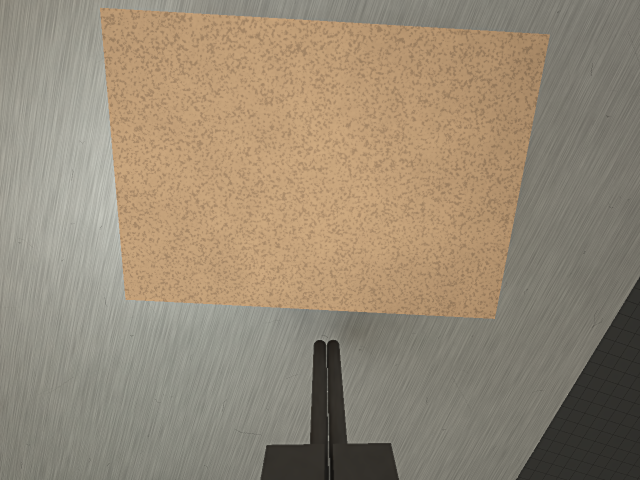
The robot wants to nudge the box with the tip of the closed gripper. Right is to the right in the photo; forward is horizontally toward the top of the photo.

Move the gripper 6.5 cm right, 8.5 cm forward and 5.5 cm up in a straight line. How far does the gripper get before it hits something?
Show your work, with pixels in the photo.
Path of the gripper's tip: [326, 358] to [637, 154]
Height above the table: 2.2 cm to 7.7 cm
After 3.3 cm, a finger hits the box at [388, 312].
Answer: About 3.3 cm
